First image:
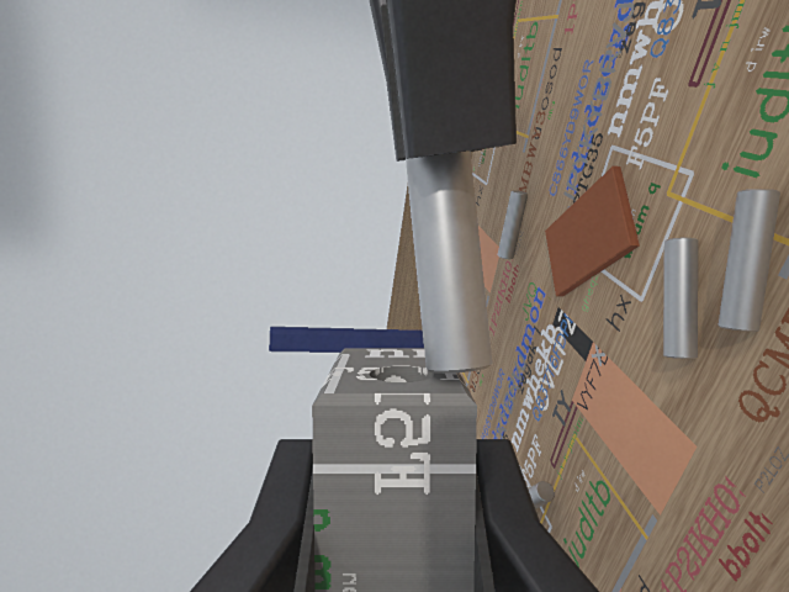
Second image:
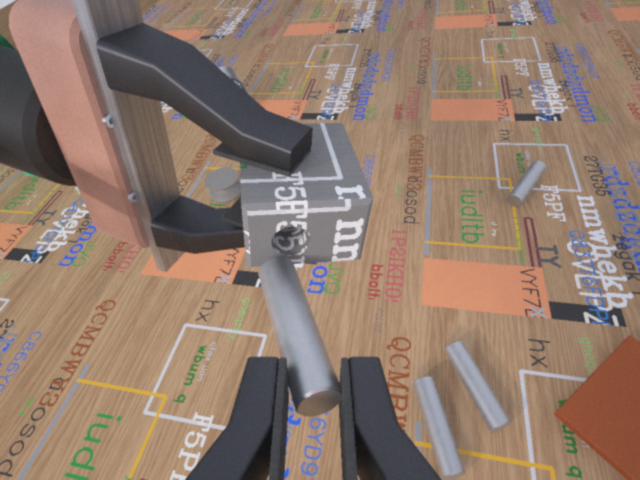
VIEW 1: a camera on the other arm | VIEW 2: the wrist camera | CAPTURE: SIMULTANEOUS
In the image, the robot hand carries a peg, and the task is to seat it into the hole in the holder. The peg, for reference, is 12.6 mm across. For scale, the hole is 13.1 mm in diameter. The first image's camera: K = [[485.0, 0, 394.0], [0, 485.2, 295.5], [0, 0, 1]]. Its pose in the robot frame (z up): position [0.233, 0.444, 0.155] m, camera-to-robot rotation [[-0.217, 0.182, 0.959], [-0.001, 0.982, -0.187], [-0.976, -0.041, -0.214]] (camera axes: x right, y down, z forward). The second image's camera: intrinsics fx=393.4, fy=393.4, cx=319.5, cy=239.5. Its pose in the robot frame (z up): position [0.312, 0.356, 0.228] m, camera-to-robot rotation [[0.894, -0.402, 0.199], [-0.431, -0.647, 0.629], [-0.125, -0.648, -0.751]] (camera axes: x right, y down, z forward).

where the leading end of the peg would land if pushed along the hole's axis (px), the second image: (276, 265)
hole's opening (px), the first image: (401, 373)
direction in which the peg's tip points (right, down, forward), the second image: [-0.30, -0.60, 0.74]
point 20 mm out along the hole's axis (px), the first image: (401, 274)
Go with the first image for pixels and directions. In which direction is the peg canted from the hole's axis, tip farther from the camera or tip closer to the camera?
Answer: closer
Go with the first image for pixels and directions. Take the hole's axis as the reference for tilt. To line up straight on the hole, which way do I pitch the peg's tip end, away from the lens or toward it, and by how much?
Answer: Away from the lens, 7°
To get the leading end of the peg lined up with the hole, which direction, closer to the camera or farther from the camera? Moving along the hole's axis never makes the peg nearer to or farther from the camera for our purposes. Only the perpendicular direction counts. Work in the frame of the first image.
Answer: farther
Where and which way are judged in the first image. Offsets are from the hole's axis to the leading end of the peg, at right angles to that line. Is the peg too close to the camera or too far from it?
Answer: Too close
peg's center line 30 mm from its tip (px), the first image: (443, 212)
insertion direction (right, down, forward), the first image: [0.00, 1.00, 0.10]
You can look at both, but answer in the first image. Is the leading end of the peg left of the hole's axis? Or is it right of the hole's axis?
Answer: right
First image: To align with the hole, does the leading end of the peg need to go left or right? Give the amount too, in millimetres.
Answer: left, 11 mm
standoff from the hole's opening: 2 mm
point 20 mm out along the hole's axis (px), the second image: (298, 288)
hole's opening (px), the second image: (291, 241)
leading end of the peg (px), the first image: (459, 368)
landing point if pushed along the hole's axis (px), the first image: (459, 380)
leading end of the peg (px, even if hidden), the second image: (276, 269)
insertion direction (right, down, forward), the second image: [-0.16, -0.69, 0.70]
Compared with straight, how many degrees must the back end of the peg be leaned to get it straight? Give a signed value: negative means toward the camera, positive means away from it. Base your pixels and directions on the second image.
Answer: +5°
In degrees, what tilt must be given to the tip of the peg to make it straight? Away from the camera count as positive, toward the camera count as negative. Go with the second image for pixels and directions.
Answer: -5°
